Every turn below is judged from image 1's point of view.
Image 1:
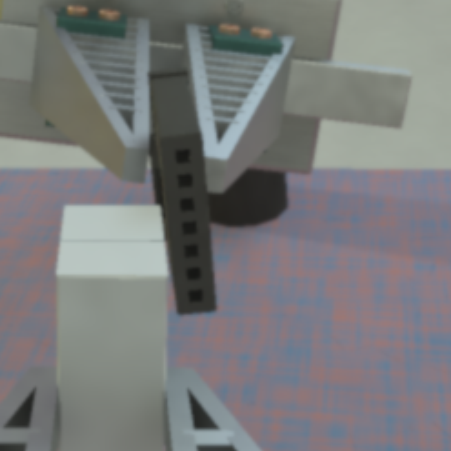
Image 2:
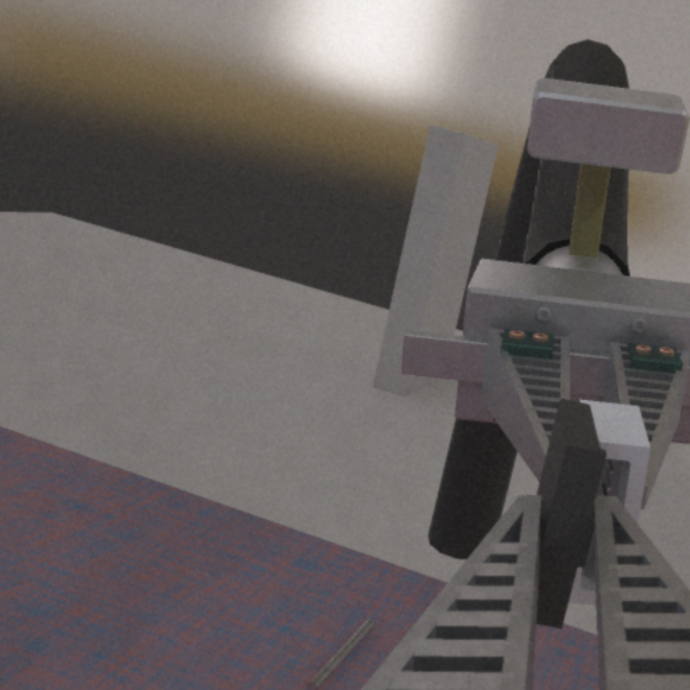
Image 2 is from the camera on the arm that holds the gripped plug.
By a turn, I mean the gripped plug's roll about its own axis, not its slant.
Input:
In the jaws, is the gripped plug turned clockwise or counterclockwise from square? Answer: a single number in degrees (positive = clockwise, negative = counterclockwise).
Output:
-13
